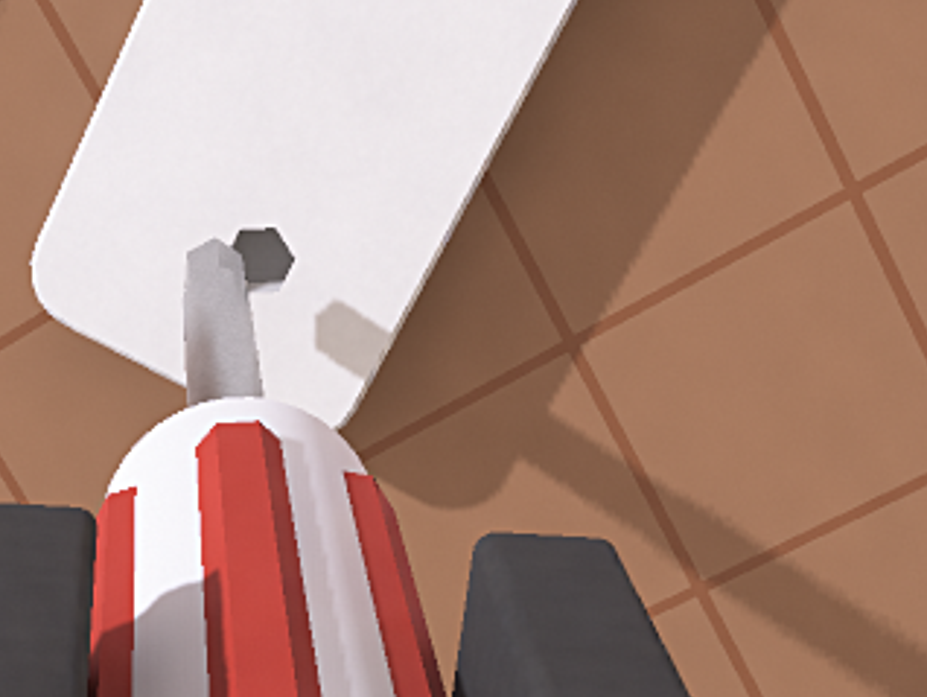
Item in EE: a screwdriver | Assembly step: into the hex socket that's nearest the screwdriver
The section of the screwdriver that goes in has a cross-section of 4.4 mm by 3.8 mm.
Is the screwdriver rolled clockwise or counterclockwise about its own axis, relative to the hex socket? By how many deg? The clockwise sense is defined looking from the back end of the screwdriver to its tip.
counterclockwise, 22°
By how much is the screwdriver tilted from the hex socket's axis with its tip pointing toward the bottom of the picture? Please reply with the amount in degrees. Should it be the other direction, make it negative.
1
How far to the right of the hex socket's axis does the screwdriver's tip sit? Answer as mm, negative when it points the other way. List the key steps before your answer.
Tip at [212, 268], hex socket at [258, 261]
Gap along the axis ≈ 6.1 mm
Pushed straight in, it lands at [226, 249]
Its miss has a component of 33.4 px left
Scale that way ≈ 13.8 px/mm
Offset = 33.4 / 13.8 = 2.4 mm
Final answer: -2.4
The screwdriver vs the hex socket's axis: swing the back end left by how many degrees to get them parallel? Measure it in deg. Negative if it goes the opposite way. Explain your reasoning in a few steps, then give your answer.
Tip at [212, 268]
50 mm back along its center line: [232, 471]
If it were straight, that would be at [66, 483]
The difference has a component of 163.1 px right
At about 18.57 px/mm, that's 163.1 / 18.57 = 8.8 mm
Its back end leans asin(8.8 / 50) = 10° that way, so its tip points left
Final answer: 10
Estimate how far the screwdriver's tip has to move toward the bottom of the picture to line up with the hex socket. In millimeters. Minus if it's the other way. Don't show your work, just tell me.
0.7
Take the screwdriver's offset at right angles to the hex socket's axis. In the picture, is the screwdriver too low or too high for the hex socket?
It's too high in the picture.
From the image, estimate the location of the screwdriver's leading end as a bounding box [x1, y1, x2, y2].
[184, 238, 241, 299]
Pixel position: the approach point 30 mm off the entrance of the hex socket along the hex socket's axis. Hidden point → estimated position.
[190, 370]
